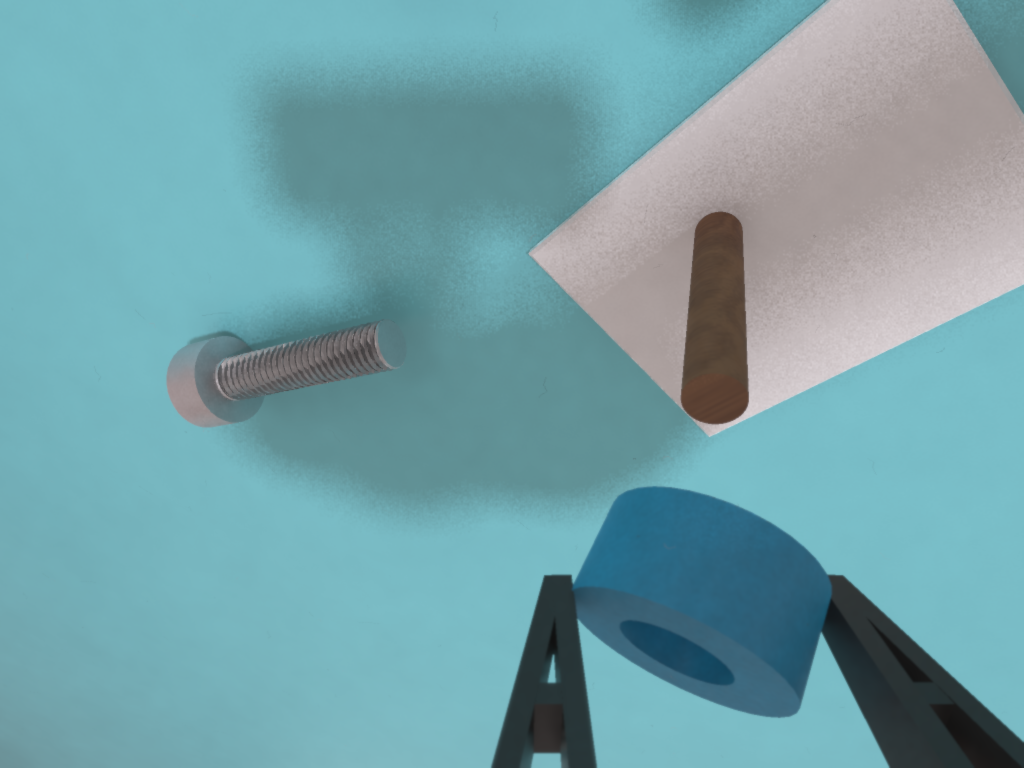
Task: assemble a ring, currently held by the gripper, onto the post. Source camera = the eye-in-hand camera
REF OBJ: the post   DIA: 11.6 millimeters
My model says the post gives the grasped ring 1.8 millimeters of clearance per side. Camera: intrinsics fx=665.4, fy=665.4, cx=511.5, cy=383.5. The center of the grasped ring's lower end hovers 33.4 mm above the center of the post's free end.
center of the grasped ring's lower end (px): (713, 551)
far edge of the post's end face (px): (713, 424)
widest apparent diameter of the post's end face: 68 px
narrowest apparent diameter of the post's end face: 51 px
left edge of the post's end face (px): (680, 398)
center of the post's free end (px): (714, 399)
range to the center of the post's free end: 12.3 cm
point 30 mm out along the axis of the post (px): (710, 532)
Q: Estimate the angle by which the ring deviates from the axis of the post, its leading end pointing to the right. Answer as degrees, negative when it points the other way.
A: 17
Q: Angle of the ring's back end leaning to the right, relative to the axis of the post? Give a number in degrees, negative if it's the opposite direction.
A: -17
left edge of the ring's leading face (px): (613, 514)
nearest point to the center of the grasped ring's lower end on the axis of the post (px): (710, 551)
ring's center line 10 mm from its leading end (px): (688, 616)
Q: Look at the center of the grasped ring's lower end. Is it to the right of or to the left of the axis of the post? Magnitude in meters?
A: 0.0005 m right
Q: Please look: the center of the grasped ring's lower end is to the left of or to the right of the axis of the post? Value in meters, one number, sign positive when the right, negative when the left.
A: 0.0005
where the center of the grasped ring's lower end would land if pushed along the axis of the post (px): (717, 399)
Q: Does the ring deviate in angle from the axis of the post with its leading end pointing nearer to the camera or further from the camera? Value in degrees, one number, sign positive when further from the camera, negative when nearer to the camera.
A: -13
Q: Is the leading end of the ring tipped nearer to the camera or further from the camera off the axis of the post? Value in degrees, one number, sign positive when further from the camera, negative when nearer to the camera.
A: -13
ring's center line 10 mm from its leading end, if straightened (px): (712, 614)
